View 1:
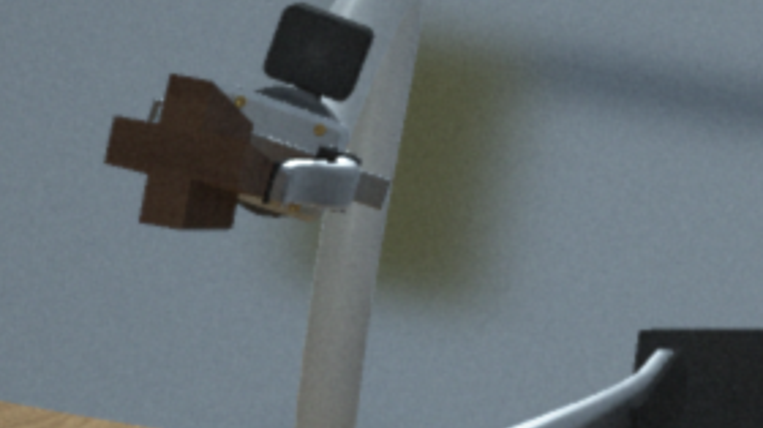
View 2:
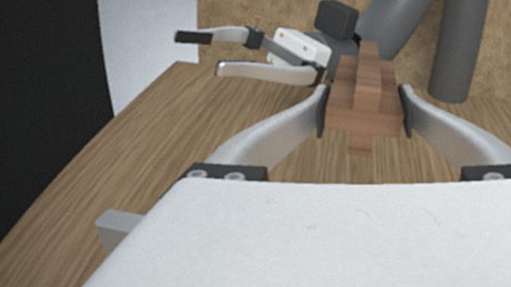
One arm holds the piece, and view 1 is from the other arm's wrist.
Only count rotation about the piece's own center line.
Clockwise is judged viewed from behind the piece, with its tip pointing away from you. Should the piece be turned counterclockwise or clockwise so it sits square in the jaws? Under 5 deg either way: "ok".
Counterclockwise

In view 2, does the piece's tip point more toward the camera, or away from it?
Away

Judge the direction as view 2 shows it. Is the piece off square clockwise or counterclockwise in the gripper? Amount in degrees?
Clockwise, 7 deg
